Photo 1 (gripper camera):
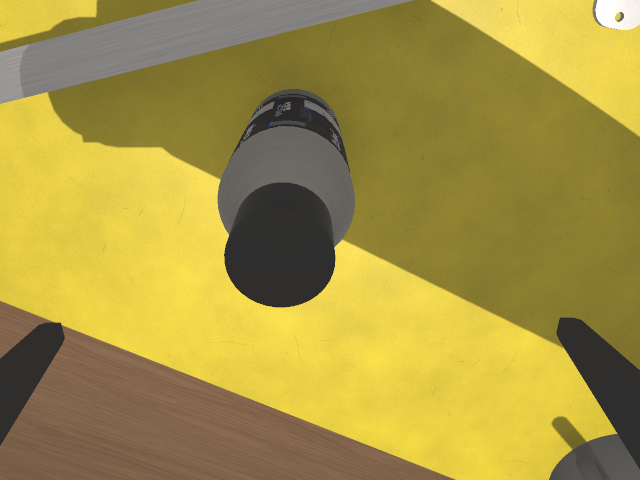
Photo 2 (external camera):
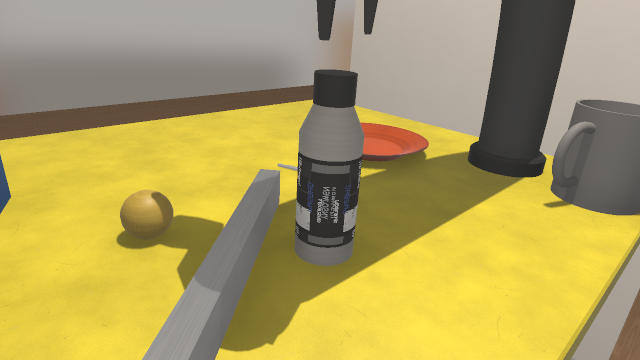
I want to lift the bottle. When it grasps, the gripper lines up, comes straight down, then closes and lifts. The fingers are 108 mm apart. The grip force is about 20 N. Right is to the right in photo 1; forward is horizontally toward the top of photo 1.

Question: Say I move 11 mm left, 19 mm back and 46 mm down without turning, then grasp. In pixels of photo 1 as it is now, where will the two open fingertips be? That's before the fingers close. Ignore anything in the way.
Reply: (105, 296) and (448, 293)

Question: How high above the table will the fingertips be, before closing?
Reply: 108 mm

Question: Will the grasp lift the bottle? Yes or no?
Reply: No

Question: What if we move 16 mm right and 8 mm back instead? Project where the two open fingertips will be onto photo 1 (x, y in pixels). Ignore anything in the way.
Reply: (143, 359) and (621, 354)

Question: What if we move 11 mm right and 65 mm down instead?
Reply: (182, 215) and (505, 213)
